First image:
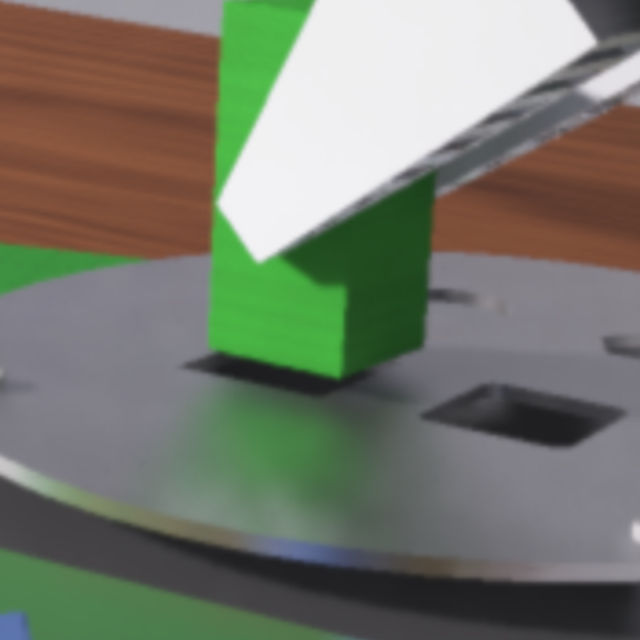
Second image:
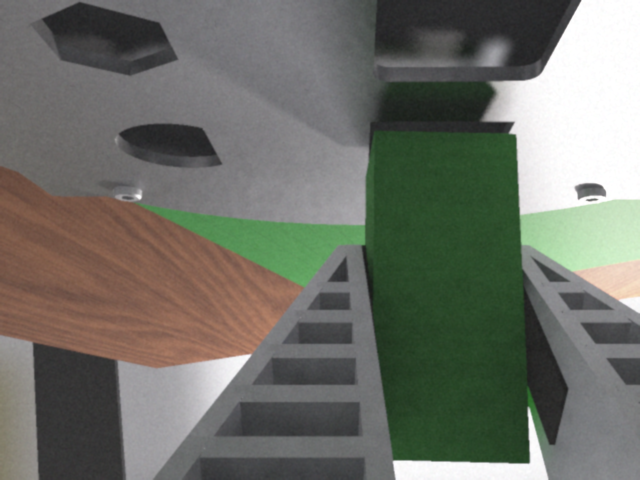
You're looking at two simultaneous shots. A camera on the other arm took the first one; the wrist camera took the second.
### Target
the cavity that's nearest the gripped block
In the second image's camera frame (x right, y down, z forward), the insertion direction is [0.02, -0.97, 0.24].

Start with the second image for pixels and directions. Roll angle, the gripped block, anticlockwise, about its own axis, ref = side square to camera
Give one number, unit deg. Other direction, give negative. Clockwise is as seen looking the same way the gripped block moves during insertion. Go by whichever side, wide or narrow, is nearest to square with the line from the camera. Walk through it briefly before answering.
Across its tip, its midline runs from x=369, y=154 to x=499, y=157
Square to the camera, that would run from x=369, y=158 to x=500, y=154
So it's rolled about 9° clockwise
Answer: -9
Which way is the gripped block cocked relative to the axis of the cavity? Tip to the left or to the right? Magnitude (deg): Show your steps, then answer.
Tip at x=434, y=156
30 mm back along its center line: x=436, y=338
If it were straight, that would be at x=438, y=338
The difference has a component of 1.2 px to the left
At about 6.52 px/mm, that's 1.2 / 6.52 = 0.2 mm
Its back end leans asin(0.2 / 30) = 0° that way
Answer: 0 degrees
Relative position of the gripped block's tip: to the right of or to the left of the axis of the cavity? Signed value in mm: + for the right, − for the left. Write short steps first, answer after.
Tip at x=434, y=156, cavity at x=434, y=147
Gap along the axis ≈ 2.9 mm
Pushed straight in, it lands at x=434, y=139
Its miss has a component of 0.6 px to the left
Scale that way ≈ 6.0 px/mm
Offset = 0.6 / 6.0 = 0.1 mm
Answer: -0.1
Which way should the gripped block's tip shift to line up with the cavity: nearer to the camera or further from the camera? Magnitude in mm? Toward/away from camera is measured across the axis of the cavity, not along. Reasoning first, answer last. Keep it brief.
The second image: tip at x=434, y=156, cavity at x=434, y=147
The first image: tip at x=318, y=348, cavity at x=291, y=364
Let g be the gap along the axis, d the offset away from the second image's camera, and s the offset to the right in the second image
s ≈ -0.1 mm
In the second image it looks 1.4 mm out along the axis: 0.93 g + 0.36 d = 1.4
In the first image it looks 3.5 mm across the axis (right is positive): -0.91 d - 0.41 s = 3.5
Solving: g = 3.0 mm, d = -3.8 mm
Answer: 3.8 mm further
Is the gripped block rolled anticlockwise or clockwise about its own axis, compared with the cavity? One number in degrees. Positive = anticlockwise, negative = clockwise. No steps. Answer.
-3
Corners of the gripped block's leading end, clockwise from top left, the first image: x=207, y=348, x=297, y=320, x=424, y=348, x=340, y=378
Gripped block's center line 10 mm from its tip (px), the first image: x=321, y=278
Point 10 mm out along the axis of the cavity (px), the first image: x=295, y=295
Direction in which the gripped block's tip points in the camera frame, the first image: [-0.10, 0.96, 0.25]
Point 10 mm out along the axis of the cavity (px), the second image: x=435, y=203
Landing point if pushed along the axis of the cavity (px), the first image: x=316, y=368
